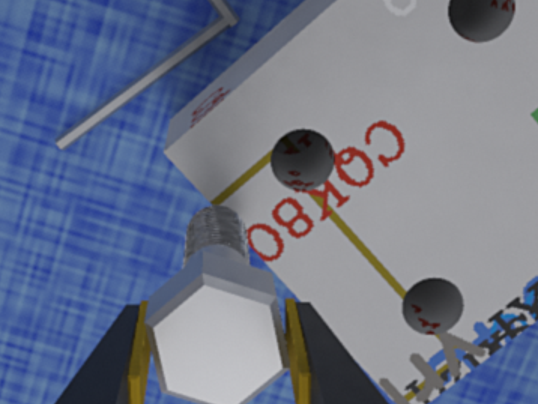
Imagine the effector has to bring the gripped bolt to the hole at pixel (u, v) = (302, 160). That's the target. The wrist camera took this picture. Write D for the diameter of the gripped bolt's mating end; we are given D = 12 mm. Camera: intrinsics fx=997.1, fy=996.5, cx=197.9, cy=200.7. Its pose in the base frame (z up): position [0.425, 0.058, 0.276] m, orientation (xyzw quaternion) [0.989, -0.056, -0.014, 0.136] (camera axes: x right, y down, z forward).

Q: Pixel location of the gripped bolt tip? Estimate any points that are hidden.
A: [216, 233]
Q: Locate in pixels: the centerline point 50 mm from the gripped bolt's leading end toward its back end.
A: [217, 325]
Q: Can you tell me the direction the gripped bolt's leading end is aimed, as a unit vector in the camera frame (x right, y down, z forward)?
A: [0.01, -0.24, 0.97]
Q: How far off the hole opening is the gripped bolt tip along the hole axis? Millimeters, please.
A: Hard to tell from nearly end-on: probably 0 to 13 mm. A side view would settle it.
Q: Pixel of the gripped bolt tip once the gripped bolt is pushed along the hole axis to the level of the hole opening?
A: [216, 223]
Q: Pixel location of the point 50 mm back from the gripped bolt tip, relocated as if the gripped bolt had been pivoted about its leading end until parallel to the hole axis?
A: [218, 335]
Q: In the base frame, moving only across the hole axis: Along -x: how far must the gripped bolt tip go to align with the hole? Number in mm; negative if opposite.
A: -18
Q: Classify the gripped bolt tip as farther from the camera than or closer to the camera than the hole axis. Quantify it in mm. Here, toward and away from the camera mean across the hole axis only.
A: Farther, 10 mm
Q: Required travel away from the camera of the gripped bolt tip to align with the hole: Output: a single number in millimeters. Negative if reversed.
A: -10
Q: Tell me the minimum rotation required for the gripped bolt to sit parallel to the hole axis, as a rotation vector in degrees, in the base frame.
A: [2, 0, 0]
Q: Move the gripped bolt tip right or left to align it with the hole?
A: Right
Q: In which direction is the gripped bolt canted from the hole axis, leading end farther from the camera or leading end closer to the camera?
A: Farther
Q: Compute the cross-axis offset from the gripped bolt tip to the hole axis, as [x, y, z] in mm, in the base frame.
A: [18.4, 11.2, 0.0]
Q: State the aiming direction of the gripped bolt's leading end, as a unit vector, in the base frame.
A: [0.00, -0.03, -1.00]
